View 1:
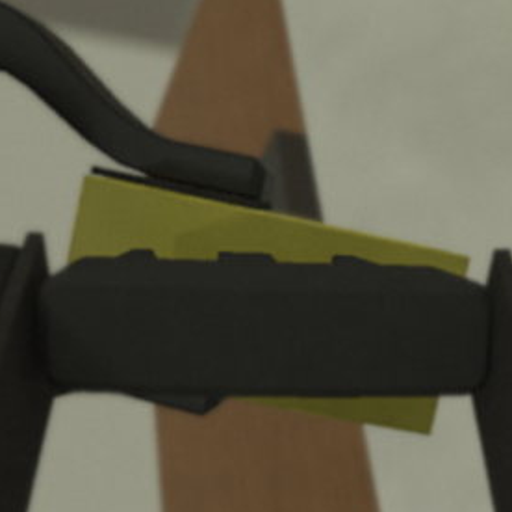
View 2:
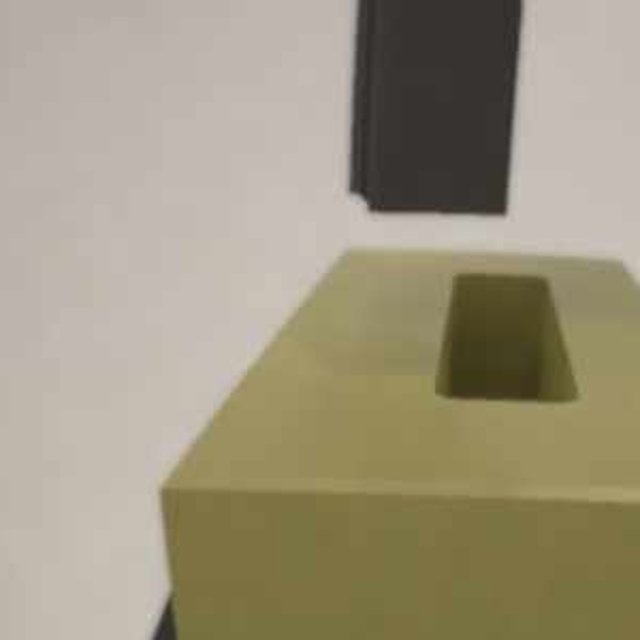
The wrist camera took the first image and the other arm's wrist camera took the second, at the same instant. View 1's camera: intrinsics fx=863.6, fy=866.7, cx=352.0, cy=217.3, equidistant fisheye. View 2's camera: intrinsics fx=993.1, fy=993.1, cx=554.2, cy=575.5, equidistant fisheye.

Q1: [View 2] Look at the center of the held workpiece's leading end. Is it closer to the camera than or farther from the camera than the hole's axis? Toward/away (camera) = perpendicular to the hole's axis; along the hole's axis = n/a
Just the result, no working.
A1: Closer

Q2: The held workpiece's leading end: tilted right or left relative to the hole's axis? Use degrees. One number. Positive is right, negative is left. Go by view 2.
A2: 0

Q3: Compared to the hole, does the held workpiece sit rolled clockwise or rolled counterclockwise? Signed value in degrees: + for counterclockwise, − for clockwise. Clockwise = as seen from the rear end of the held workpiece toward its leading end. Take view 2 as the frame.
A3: 10

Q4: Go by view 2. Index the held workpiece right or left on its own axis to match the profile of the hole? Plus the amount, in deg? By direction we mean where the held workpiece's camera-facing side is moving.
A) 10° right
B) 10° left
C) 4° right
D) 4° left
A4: B

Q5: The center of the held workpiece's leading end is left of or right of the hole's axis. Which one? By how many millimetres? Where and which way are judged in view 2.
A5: Left, 6.3 mm

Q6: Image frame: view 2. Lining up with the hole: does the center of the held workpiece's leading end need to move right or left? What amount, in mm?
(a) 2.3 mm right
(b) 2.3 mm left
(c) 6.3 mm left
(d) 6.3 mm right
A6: d

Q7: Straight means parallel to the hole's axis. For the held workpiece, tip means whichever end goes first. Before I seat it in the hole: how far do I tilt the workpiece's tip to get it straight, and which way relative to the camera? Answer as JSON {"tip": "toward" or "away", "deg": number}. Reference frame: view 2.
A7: {"tip": "away", "deg": 5}

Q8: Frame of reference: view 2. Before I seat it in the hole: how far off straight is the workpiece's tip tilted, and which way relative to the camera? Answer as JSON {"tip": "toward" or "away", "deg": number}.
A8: {"tip": "toward", "deg": 5}
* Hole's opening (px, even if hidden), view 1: [255, 320]
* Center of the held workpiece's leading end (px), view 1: [242, 277]
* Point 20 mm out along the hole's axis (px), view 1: [253, 343]
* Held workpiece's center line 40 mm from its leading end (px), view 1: [267, 328]
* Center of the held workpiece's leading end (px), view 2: [410, 202]
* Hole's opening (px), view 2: [503, 322]
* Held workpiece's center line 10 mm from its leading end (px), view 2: [418, 43]
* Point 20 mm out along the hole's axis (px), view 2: [521, 20]
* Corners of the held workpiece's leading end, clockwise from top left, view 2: [347, 193], [435, 195], [509, 217], [369, 213]
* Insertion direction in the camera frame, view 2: [-0.07, 0.88, 0.47]
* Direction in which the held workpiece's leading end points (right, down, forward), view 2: [-0.06, 0.92, 0.40]
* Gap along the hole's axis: 8.2 mm
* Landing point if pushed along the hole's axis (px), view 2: [406, 329]
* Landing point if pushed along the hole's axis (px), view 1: [244, 272]

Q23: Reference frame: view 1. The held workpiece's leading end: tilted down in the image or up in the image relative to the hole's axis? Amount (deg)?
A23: Up, 1°

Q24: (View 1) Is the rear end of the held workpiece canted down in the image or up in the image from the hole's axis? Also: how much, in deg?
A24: Down, 1°
